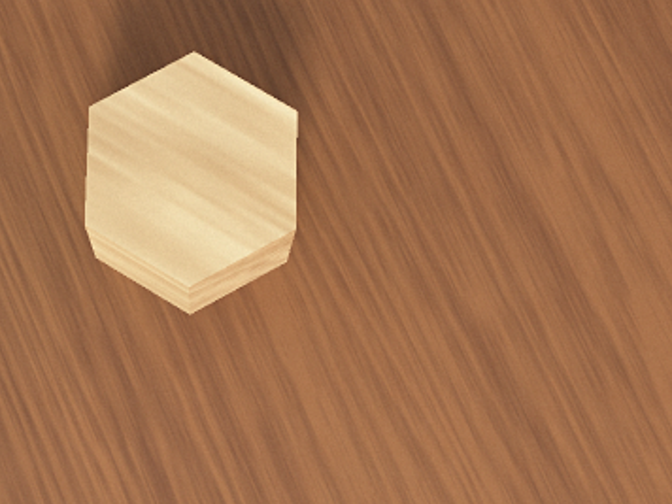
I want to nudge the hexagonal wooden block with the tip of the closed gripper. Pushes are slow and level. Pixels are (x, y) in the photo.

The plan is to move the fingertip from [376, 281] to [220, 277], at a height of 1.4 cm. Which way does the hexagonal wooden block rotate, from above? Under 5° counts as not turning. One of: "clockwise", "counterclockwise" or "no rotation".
clockwise
